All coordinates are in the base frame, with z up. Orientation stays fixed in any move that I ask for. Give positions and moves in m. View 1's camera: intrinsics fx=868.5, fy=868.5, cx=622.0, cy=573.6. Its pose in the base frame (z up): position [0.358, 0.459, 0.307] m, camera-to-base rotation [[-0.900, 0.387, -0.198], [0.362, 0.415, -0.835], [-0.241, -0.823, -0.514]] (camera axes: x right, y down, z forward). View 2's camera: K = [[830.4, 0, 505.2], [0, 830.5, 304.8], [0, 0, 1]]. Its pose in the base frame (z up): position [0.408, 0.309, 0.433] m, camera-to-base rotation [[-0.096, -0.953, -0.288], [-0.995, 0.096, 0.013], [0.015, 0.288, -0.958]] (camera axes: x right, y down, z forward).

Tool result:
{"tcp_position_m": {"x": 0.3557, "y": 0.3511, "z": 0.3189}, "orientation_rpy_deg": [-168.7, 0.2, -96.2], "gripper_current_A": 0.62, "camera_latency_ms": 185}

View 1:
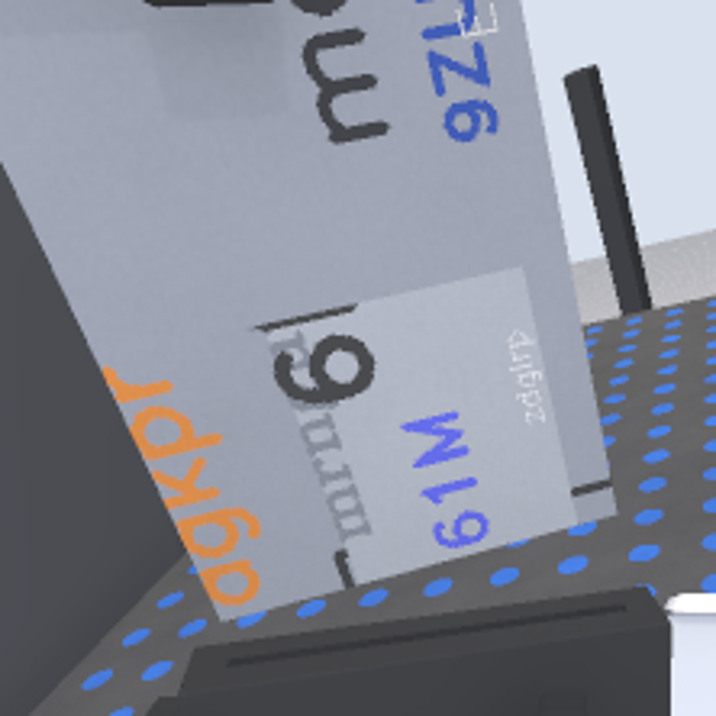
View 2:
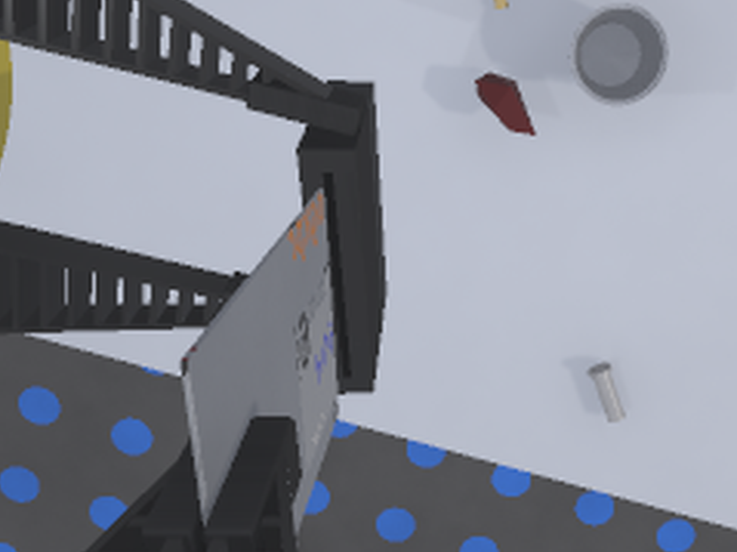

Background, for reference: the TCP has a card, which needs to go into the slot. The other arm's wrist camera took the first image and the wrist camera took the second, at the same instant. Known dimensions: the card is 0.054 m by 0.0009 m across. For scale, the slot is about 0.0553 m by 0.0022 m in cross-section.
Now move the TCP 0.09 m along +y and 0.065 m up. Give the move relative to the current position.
{"x": 0.0000, "y": 0.0900, "z": 0.0650}
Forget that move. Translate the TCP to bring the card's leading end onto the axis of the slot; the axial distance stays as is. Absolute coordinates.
{"x": 0.3555, "y": 0.3506, "z": 0.3188}
